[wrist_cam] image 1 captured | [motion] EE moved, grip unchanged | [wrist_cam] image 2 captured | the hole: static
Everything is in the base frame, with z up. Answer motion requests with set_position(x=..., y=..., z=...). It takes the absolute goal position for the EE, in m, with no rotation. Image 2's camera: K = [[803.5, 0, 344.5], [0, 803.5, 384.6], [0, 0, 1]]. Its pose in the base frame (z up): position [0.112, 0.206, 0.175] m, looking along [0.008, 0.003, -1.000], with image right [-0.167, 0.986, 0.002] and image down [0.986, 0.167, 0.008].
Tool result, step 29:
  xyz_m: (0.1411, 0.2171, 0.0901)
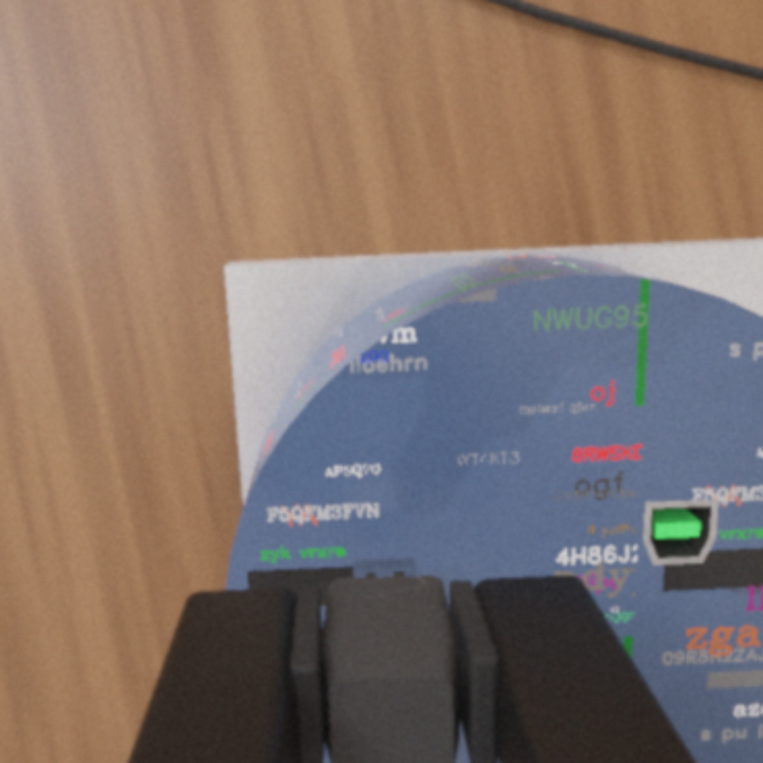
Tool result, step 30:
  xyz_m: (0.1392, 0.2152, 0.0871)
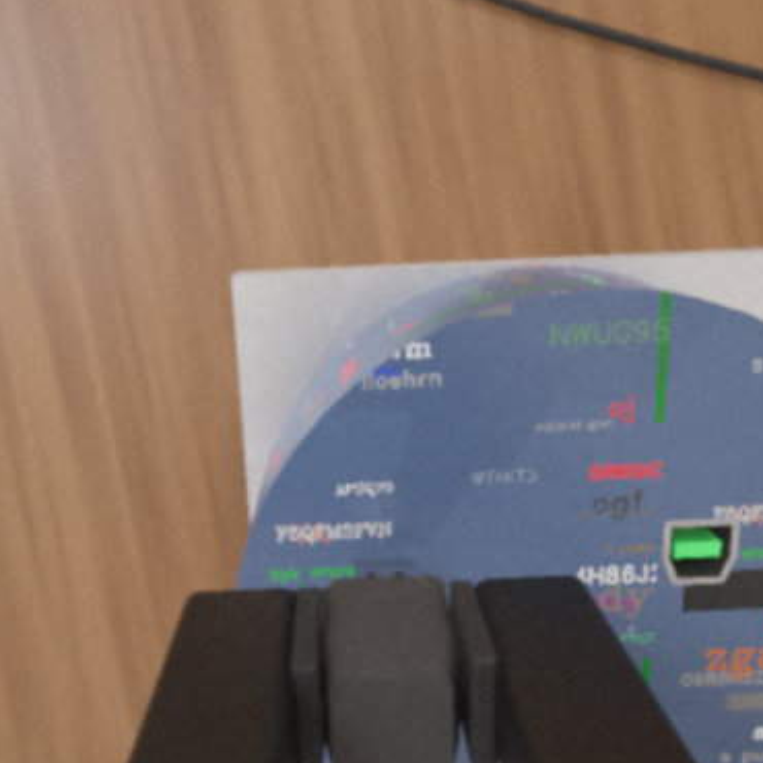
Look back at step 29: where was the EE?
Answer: (0.1411, 0.2171, 0.0901)

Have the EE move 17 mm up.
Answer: set_position(x=0.1392, y=0.2152, z=0.1041)
